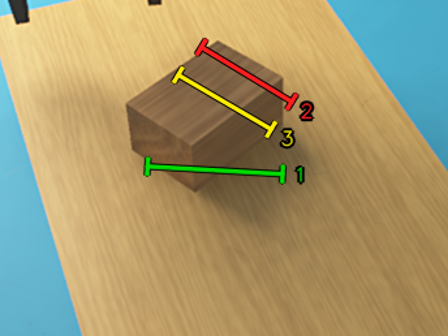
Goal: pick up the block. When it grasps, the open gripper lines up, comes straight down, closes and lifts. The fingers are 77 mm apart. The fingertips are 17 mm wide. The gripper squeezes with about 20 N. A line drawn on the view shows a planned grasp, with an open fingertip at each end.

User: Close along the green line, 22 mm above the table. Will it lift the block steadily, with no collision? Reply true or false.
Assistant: false
